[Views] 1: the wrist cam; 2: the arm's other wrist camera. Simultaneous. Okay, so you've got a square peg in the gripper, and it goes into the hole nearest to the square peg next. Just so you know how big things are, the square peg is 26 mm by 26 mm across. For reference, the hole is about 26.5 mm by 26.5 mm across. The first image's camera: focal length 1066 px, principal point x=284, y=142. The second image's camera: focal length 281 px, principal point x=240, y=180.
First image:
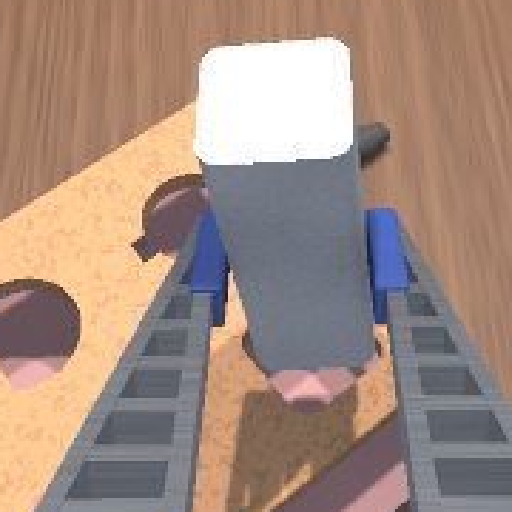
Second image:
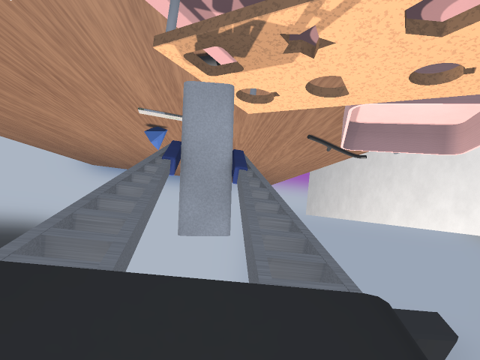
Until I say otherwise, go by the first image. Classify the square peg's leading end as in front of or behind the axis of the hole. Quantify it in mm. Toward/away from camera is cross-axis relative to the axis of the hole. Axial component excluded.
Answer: in front, 0.5 mm

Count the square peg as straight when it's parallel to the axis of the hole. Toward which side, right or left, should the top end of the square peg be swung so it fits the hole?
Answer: right

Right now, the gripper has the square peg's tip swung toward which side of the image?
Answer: Right

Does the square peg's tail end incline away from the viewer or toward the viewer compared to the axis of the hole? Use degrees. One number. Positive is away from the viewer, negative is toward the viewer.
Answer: +1.0

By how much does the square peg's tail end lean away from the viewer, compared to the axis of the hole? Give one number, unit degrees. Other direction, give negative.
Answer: +1.0

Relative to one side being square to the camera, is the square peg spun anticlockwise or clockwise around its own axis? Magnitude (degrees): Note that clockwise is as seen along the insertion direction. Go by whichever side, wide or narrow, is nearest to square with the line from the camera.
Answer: clockwise, 8.7°

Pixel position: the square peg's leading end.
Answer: x=315, y=315

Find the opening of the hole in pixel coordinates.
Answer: x=311, y=346

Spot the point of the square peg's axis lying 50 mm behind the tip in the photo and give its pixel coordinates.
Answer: x=291, y=188

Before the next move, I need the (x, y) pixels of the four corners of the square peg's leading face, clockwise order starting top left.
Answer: x=258, y=268, x=370, y=262, x=376, y=365, x=256, y=371

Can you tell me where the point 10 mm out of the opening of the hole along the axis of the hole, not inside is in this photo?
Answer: x=311, y=327

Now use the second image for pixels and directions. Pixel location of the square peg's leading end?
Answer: x=209, y=91

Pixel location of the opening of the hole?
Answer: x=214, y=62

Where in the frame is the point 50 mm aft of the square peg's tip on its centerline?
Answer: x=205, y=183

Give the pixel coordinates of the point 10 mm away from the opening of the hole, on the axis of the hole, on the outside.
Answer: x=211, y=80

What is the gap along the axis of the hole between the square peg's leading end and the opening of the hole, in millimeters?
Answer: 17.1 mm

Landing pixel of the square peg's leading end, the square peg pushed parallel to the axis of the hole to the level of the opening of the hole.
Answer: x=212, y=62

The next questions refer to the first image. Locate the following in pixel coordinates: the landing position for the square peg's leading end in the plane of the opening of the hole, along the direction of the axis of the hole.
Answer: x=314, y=348

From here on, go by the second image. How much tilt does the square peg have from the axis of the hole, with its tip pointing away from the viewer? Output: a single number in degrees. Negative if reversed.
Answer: -1.0

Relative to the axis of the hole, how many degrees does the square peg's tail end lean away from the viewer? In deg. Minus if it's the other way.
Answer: +1.0
